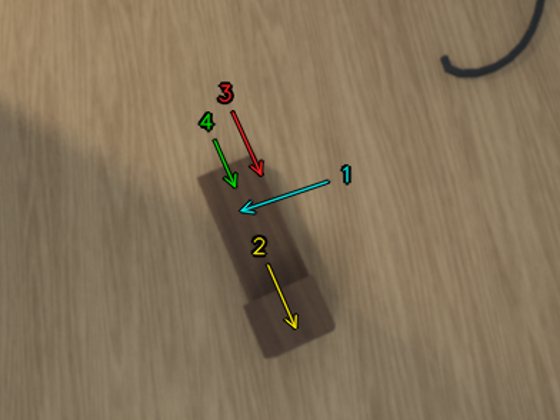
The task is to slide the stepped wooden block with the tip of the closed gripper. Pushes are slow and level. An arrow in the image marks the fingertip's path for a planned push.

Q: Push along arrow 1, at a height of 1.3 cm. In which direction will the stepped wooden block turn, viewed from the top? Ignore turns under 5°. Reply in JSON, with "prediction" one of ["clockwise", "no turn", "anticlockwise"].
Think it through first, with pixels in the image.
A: The push goes from (327, 181) to (241, 210).
In the image, it goes mostly left.
The center of mass is at (273, 275).
The push's line passes above the center of mass.
Pushing left, above the center of mass, turns it counterclockwise.
Answer: {"prediction": "anticlockwise"}
